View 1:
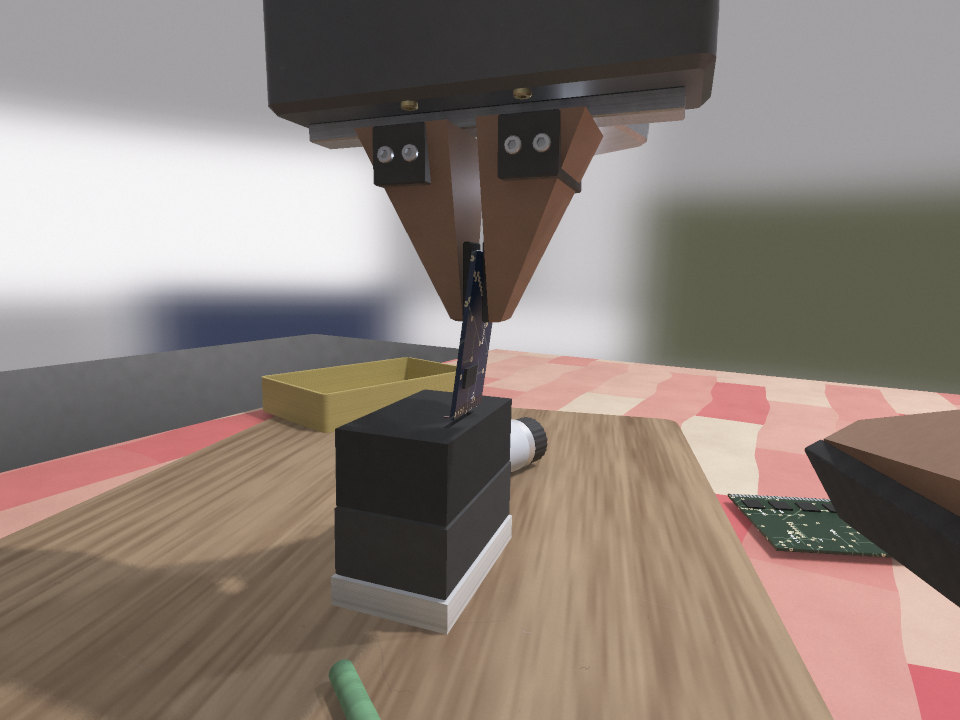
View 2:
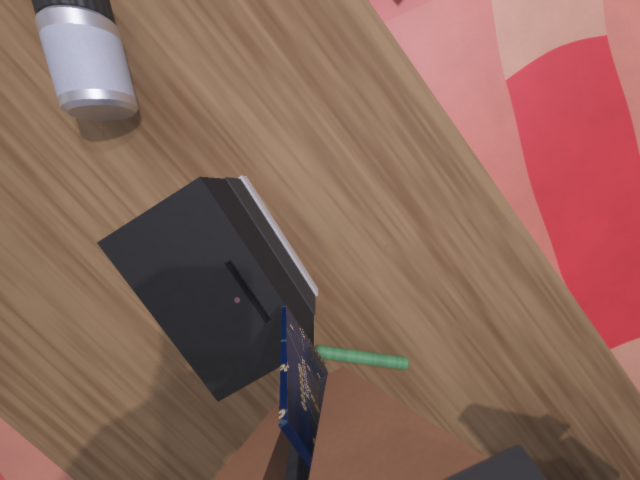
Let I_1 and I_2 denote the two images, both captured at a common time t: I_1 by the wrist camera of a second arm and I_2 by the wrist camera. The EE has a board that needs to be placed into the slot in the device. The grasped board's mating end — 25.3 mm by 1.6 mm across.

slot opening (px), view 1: (457, 418)
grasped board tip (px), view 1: (466, 411)
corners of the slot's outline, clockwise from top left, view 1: (441, 427), (467, 410), (472, 411), (447, 427)
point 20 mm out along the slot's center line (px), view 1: (458, 367)
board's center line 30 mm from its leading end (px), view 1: (478, 323)
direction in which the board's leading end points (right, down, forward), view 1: [-0.14, 0.97, 0.20]
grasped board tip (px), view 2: (304, 335)
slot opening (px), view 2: (248, 293)
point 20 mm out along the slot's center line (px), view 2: (232, 317)
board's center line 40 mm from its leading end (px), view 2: (316, 421)
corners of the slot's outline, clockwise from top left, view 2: (224, 264), (230, 261), (270, 320), (265, 323)
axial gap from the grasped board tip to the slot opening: 9.0 mm
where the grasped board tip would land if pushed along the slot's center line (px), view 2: (305, 323)
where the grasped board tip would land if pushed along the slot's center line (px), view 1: (465, 437)
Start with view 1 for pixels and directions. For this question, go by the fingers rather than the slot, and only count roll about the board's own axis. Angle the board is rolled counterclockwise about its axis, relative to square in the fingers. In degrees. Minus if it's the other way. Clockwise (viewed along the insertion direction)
0
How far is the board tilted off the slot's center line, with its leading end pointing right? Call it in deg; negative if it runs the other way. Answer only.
-6
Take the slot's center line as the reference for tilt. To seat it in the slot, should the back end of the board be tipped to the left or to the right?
left
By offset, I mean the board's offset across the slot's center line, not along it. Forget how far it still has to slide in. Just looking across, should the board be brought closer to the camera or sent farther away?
farther away
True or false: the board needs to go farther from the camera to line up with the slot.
True
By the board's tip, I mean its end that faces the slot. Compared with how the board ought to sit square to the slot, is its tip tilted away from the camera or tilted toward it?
Away from the camera
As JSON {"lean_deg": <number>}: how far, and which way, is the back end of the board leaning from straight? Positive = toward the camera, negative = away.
{"lean_deg": 2}
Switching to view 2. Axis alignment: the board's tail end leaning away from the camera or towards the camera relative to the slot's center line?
towards
